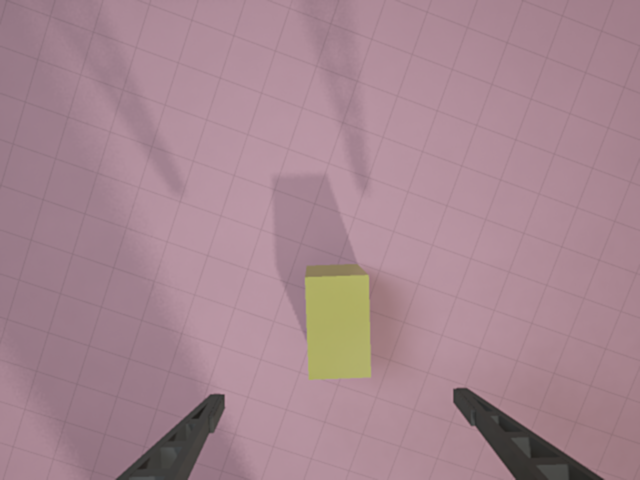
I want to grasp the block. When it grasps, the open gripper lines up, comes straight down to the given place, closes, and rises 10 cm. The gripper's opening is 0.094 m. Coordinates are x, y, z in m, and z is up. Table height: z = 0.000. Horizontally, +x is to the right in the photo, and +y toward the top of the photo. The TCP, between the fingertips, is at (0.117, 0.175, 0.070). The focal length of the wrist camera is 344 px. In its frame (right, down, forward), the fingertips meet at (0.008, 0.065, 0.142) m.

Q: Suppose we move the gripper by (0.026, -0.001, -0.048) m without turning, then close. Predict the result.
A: It slips out as the fingers close.

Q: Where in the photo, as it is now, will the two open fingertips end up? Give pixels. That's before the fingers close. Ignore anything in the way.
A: (295, 355) and (464, 351)

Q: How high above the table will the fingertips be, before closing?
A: 0.021 m

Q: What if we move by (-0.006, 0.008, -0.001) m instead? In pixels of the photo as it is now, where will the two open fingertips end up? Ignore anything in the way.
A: (210, 381) and (437, 375)

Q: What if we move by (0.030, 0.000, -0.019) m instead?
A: (299, 378) and (498, 373)

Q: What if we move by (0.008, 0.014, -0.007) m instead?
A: (246, 361) and (464, 356)
